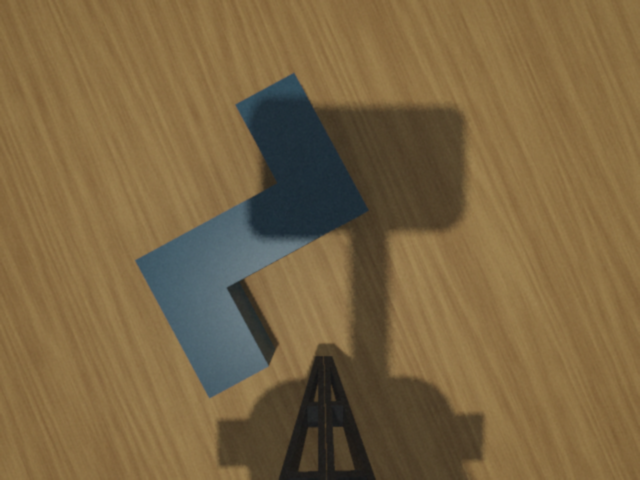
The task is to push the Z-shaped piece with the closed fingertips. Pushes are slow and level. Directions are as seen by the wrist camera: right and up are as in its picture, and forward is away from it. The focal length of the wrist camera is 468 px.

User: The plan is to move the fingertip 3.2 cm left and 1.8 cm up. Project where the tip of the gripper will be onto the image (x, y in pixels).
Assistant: (237, 313)

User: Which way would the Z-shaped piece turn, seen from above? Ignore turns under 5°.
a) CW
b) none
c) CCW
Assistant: a
